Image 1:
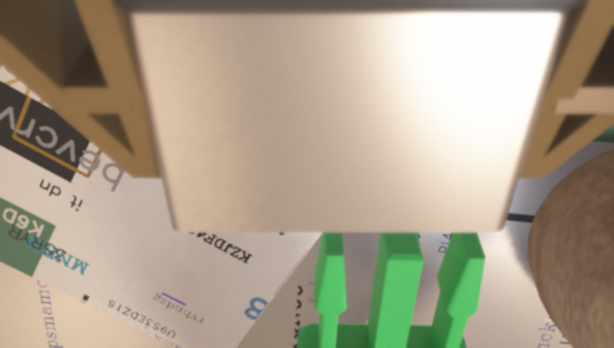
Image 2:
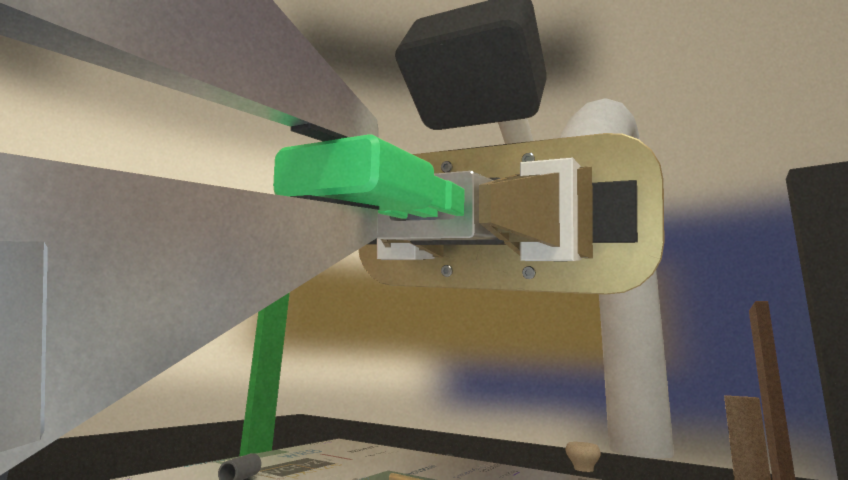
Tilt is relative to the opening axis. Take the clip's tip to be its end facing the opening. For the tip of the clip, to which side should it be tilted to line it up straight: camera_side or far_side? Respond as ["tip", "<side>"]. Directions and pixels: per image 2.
["tip", "far_side"]
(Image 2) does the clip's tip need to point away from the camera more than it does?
yes
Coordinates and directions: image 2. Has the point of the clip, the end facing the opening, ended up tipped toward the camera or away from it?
Toward the camera
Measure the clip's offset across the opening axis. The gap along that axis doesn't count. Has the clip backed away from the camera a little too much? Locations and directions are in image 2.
No
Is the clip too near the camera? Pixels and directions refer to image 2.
Yes
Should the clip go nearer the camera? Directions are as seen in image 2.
No
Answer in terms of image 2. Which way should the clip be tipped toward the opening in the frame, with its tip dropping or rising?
rising
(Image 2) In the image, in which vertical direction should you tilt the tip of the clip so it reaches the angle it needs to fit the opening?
Up
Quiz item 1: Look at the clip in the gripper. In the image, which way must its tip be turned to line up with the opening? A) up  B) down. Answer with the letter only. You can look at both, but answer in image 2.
A
